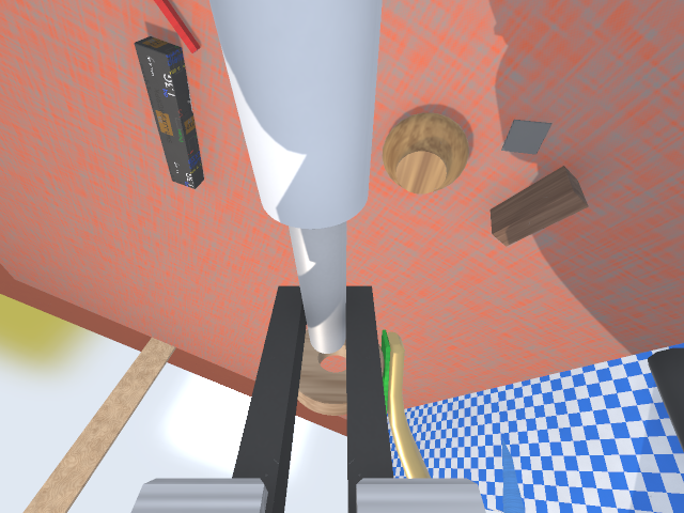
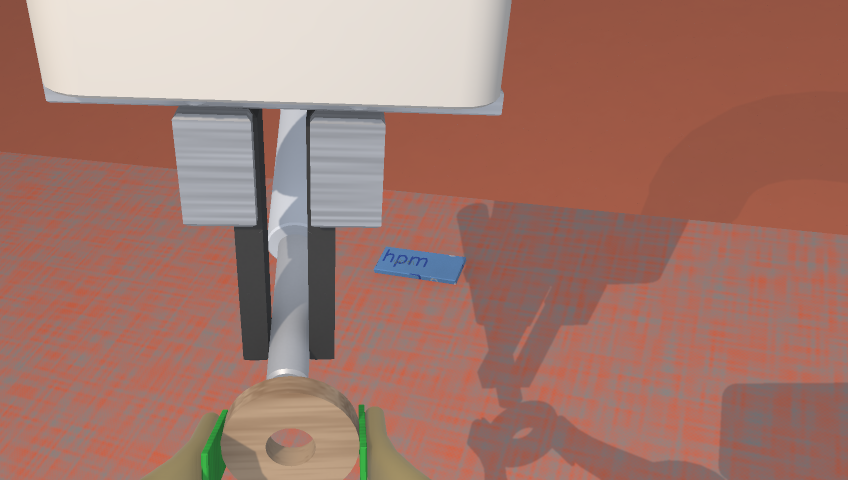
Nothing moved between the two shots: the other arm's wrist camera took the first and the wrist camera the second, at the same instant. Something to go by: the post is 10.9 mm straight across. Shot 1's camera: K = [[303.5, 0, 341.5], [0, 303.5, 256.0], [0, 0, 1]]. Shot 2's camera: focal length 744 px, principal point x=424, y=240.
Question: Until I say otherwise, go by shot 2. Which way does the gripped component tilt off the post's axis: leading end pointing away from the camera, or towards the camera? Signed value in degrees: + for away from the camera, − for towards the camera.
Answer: 15.1
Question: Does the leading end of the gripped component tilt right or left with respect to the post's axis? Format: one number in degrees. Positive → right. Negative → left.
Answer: 2.2
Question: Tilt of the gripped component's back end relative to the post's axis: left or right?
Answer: Left
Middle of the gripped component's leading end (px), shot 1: x=335, y=357
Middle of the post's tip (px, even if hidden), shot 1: x=327, y=337
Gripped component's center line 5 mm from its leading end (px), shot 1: x=335, y=366
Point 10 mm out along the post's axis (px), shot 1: x=329, y=351
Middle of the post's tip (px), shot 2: x=287, y=384
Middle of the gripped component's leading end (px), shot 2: x=292, y=429
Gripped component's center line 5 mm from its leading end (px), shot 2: x=291, y=443
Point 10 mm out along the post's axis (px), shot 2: x=285, y=416
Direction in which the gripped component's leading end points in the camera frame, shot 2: [-0.08, -0.45, 0.89]
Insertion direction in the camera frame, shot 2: [-0.08, -0.67, 0.74]
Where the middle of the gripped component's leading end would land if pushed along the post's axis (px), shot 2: x=295, y=383
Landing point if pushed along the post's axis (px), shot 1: x=334, y=338
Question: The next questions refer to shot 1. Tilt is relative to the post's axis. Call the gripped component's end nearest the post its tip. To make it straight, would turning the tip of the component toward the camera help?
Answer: Yes
